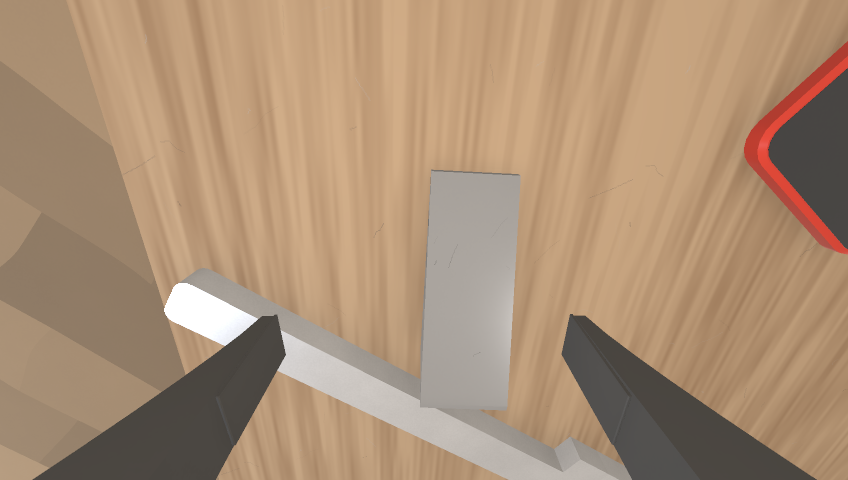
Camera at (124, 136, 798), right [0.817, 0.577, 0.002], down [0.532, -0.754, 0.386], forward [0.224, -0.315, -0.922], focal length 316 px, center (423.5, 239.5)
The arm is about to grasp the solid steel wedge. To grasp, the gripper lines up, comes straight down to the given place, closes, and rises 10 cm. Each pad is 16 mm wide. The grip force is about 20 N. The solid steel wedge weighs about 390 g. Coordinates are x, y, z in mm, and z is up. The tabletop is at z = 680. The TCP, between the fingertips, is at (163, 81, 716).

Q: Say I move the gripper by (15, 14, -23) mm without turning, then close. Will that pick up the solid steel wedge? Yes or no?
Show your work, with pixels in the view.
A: Open fingertips: (358, 288) and (594, 287)
Their height above the table: 13 mm
Way in: clear.
The fingers overlap it by 9 mm from their tips.
Width at the pads: 33 mm
Once gripped, the pads press on it head-on.
Weight: about 390 g
Center of mass: (464, 308), 10 mm horizontally from the middle of where it's gripped
The pads can hold that.
Answer: Yes

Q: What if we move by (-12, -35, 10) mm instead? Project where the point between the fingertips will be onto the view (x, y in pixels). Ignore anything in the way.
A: (330, 410)

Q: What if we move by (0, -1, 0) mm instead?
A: (422, 336)

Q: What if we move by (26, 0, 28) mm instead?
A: (506, 453)

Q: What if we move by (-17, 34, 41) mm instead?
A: (464, 313)

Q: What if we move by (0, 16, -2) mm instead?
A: (452, 296)

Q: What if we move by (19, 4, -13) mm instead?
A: (471, 326)
